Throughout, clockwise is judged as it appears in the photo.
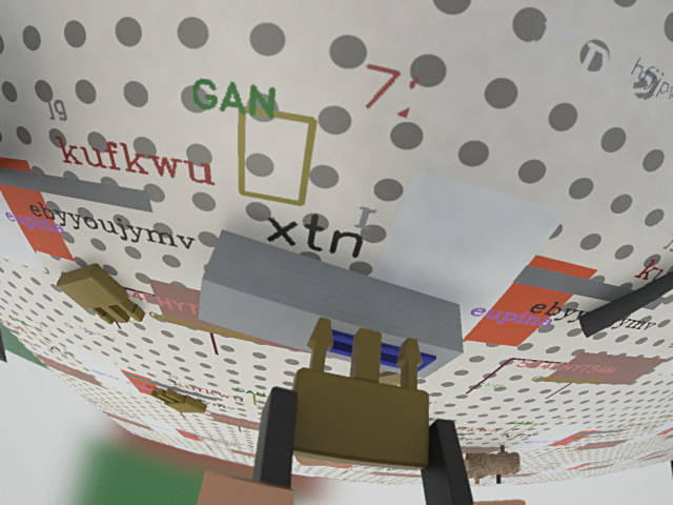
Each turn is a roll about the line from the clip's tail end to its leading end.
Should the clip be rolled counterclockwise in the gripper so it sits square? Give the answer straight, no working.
No

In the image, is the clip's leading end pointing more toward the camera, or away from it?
Away
